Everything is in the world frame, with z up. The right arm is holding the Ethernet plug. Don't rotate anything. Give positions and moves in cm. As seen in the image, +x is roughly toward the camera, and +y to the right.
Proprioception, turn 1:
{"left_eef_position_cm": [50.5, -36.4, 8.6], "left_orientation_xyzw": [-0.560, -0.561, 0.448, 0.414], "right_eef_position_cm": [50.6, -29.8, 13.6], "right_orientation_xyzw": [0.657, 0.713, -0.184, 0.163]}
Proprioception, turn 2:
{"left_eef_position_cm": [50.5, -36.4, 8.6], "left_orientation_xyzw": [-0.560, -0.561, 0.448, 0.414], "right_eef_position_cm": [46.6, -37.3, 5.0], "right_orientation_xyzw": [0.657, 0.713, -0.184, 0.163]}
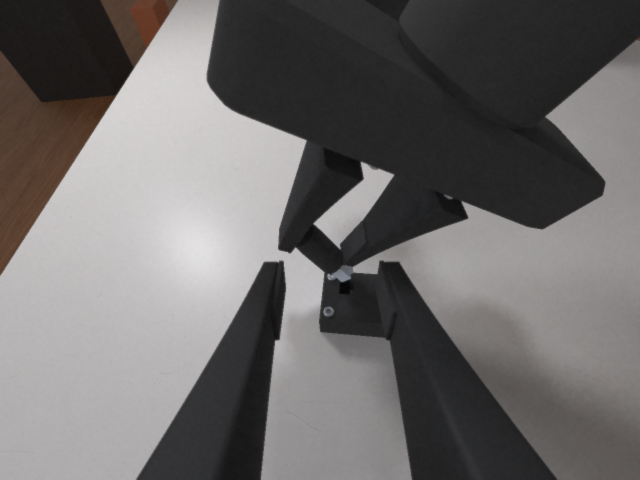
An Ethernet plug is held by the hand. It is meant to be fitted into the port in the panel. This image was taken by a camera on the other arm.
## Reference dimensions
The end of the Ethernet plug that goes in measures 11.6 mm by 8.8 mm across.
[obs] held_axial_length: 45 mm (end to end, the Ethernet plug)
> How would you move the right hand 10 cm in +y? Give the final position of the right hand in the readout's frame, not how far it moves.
[46.6, -27.3, 5.0]
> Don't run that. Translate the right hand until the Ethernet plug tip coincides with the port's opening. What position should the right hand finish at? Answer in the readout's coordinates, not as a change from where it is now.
[47.1, -37.3, 4.2]
